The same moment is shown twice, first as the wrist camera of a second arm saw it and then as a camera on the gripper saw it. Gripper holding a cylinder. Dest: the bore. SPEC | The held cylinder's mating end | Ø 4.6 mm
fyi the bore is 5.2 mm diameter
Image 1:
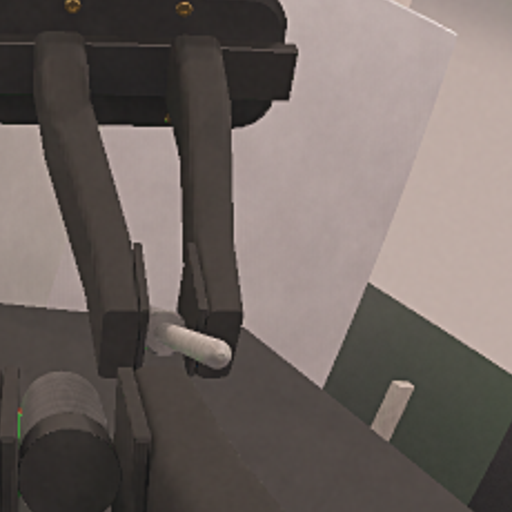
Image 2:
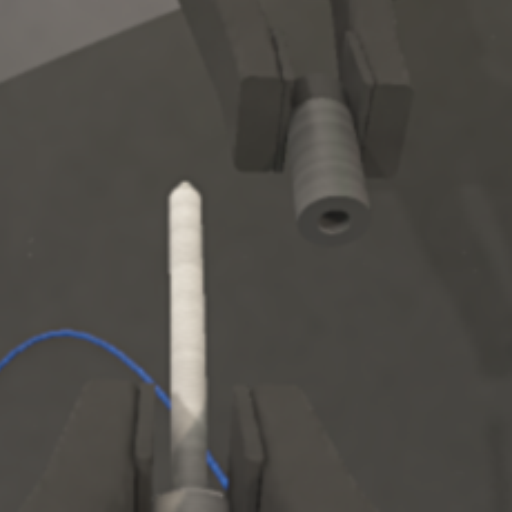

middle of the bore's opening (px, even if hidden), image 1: [61, 410]
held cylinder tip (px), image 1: [221, 356]
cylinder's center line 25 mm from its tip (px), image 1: [189, 343]
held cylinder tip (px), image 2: [184, 184]
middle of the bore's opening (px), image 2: [334, 221]
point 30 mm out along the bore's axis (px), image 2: [354, 373]
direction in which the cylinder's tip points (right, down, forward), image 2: [0.02, -0.84, 0.54]
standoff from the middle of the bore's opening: 1.1 mm
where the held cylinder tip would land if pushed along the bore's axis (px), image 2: [184, 179]
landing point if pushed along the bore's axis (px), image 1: [223, 357]
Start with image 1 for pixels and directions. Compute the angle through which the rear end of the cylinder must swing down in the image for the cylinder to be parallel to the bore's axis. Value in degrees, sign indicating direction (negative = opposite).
-5.7
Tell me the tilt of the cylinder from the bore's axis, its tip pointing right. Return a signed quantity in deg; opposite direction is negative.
1.5
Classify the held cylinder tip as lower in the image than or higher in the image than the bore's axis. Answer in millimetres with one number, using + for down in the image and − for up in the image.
-8.2
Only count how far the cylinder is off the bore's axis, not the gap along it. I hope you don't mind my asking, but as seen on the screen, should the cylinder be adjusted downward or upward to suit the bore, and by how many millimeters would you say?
Downward, 8.2 mm
